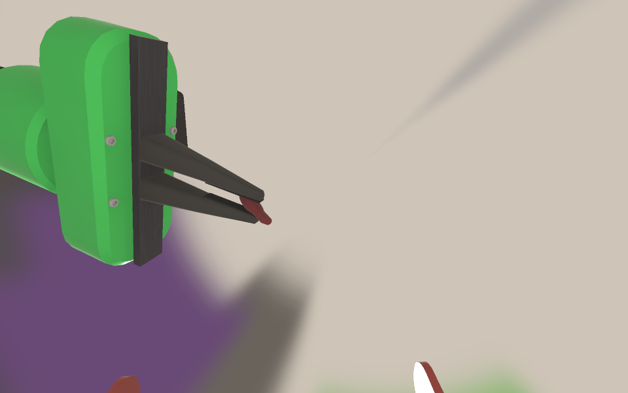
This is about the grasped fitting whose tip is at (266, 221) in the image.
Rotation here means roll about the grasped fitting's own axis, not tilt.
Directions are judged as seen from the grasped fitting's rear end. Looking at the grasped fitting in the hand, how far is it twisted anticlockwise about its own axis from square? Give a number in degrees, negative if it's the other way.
+25
